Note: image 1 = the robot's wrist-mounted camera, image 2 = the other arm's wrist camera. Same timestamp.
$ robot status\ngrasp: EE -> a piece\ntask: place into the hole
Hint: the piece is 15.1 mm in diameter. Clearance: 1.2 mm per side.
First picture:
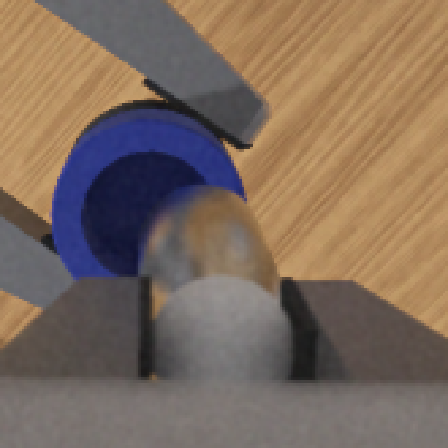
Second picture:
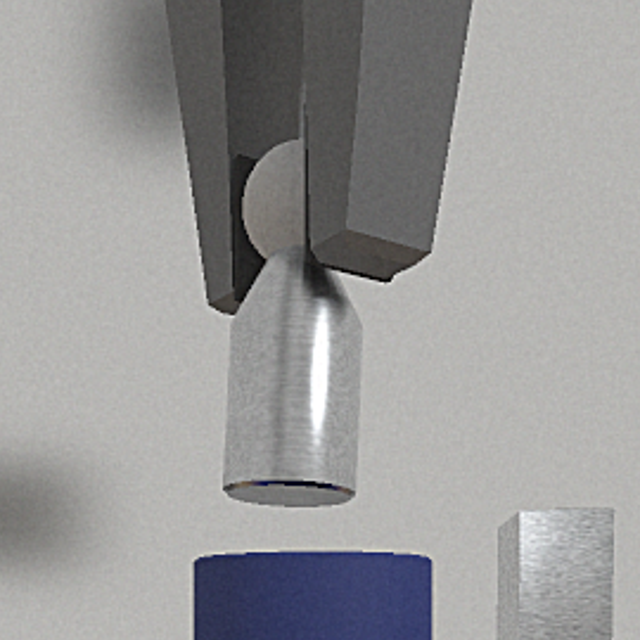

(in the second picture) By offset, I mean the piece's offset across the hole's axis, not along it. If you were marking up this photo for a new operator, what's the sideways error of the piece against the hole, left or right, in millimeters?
Left, 3 mm

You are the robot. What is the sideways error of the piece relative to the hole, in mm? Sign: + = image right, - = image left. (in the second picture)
-3 mm

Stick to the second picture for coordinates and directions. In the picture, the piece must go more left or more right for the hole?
More right

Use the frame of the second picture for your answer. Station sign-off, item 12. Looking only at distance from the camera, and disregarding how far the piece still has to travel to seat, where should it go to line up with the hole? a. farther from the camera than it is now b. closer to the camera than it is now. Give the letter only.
b

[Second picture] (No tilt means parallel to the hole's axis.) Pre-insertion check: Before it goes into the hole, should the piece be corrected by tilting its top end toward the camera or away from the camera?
Its top end should be tilted 3° toward the camera.

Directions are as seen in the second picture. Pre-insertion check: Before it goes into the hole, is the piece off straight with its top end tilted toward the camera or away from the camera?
Its top end is tilted 3° away from the camera.

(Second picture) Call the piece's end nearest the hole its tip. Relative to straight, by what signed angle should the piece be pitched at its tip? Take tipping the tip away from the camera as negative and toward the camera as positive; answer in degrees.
-3°

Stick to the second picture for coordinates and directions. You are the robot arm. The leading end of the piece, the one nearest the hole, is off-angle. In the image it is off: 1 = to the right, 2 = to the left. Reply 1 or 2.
2

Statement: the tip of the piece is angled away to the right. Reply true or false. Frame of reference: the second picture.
false

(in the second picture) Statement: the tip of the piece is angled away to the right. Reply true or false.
false
